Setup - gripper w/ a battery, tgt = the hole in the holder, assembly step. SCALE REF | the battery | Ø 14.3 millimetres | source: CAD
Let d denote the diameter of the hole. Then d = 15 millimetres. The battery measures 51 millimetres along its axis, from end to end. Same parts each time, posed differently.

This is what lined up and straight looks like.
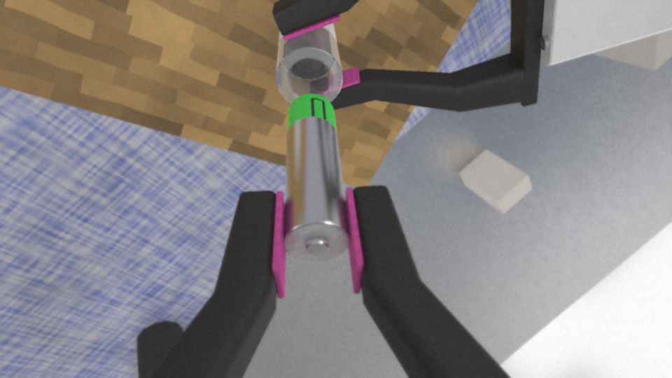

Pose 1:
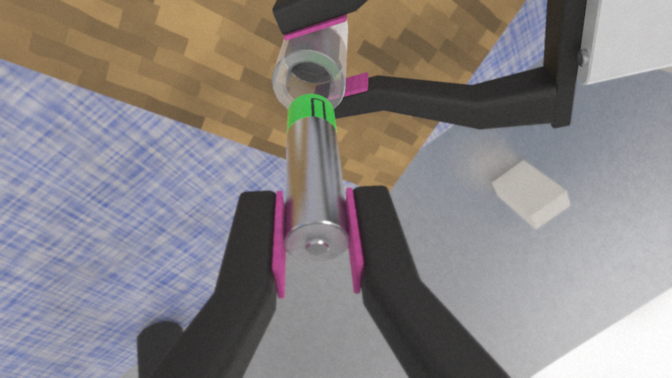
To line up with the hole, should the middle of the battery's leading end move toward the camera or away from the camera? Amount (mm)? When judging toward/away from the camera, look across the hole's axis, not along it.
Toward, 4.1 mm
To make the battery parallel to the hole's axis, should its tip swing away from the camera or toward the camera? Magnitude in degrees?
Toward, 2°
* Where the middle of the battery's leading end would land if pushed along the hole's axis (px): (313, 98)
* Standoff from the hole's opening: 8.9 mm

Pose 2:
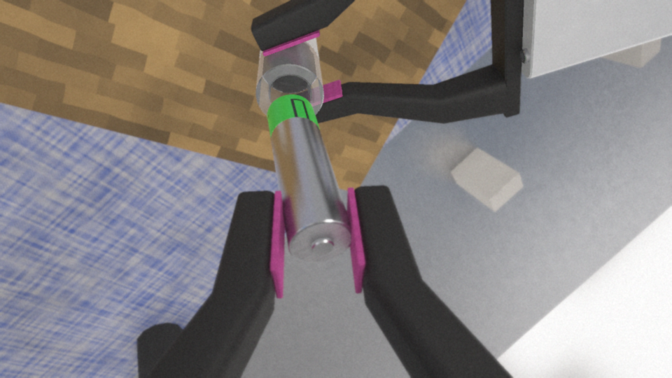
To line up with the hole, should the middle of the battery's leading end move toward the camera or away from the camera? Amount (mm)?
Away, 3.6 mm
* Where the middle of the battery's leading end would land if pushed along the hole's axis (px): (289, 87)
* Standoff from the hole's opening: 16.7 mm

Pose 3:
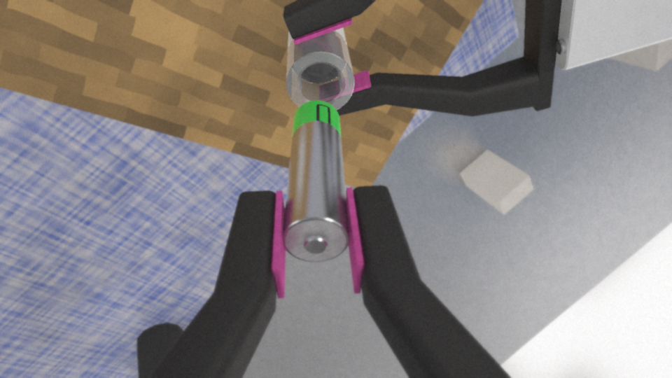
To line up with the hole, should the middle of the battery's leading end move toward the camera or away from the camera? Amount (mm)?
Toward, 2.5 mm
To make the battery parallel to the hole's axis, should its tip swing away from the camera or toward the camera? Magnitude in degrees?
Toward, 4°
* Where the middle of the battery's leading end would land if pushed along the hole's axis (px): (315, 92)
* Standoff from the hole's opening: 17.2 mm

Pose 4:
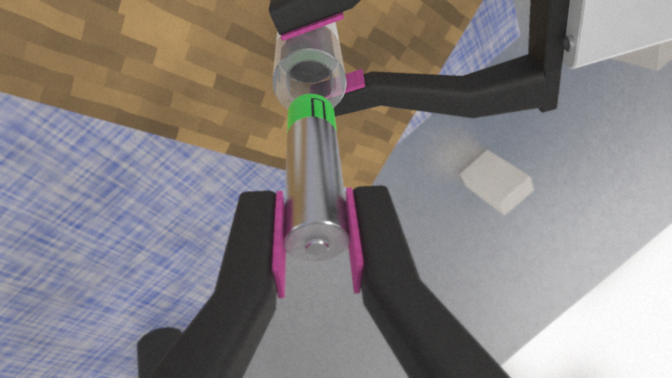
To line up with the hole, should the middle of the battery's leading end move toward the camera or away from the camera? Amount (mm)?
Toward, 4.8 mm
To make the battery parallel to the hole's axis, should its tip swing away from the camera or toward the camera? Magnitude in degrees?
0°
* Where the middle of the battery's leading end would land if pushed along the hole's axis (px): (310, 98)
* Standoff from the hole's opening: 9.0 mm

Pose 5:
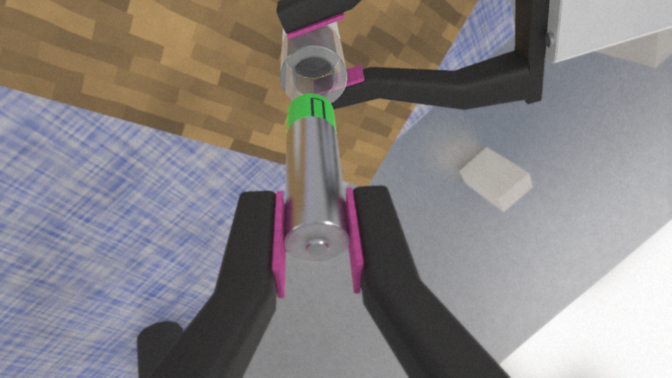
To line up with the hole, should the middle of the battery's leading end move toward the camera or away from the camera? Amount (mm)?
Toward, 0.4 mm
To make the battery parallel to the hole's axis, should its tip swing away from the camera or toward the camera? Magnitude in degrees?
0°
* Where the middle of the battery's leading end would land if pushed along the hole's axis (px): (308, 80)
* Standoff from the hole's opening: 20.7 mm

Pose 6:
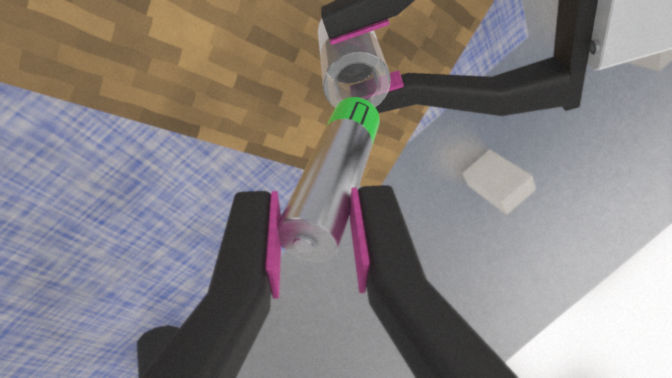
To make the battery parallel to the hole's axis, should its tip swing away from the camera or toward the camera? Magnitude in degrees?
Toward, 5°
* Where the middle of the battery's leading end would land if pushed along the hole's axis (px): (350, 85)
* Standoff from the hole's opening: 19.5 mm

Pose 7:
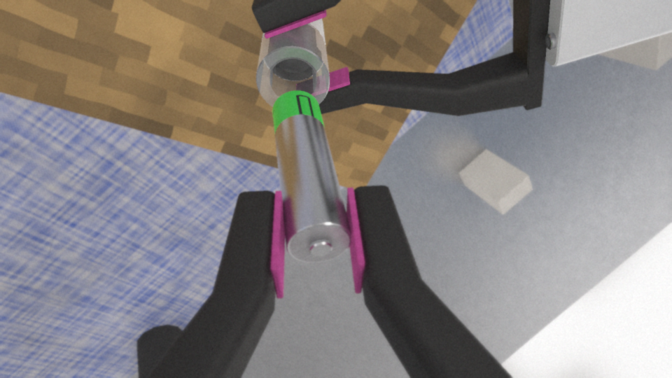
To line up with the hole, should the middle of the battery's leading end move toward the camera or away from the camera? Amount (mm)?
Toward, 3.3 mm
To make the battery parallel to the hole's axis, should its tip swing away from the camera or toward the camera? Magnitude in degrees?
Away, 2°
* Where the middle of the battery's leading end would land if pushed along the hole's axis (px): (296, 92)
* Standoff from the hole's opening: 10.9 mm
